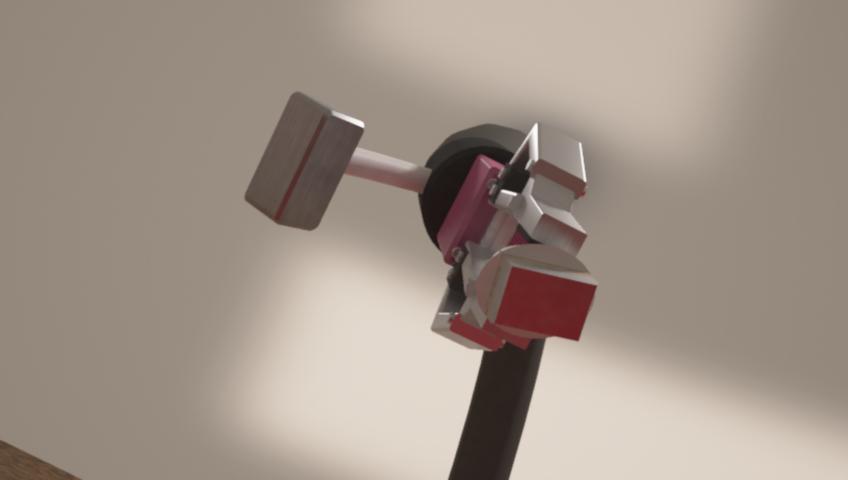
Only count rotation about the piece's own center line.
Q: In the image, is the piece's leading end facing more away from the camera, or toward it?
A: toward
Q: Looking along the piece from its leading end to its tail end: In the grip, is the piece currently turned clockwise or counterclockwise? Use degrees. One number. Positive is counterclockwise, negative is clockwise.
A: 12
